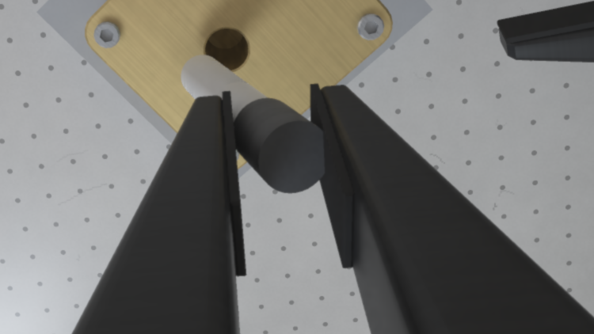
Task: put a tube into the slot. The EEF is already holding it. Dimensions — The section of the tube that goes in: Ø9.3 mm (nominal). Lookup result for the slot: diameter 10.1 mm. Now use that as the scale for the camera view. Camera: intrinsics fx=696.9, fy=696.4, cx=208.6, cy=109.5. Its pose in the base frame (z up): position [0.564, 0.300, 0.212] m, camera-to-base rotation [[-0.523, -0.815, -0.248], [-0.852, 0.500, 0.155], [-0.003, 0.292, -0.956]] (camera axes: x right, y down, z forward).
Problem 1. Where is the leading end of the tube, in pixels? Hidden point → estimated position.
[200, 74]
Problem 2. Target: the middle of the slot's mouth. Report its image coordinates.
[226, 50]
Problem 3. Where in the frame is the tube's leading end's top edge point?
[200, 56]
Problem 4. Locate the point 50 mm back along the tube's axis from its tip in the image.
[278, 142]
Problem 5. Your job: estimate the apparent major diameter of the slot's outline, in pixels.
43 px
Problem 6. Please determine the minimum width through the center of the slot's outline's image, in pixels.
42 px
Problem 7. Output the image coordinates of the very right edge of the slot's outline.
[248, 50]
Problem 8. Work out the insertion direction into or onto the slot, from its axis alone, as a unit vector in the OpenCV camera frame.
[0.00, -0.29, 0.96]
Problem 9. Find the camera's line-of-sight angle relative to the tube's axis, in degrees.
19°
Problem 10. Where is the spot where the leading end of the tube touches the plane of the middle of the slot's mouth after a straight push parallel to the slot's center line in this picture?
[200, 66]
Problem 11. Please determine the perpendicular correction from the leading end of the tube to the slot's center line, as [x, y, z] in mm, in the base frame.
[0.1, -7.1, 0.0]
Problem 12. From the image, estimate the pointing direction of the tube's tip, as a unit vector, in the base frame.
[0.11, 0.23, -0.97]
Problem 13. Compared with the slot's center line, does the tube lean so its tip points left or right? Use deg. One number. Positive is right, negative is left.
-15
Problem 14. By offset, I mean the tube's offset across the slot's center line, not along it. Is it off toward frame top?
No
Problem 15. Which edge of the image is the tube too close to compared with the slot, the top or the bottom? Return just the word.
bottom
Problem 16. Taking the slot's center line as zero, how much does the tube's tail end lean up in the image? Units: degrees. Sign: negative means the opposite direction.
1
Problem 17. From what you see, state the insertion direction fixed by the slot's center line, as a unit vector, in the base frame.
[0.00, 0.00, -1.00]
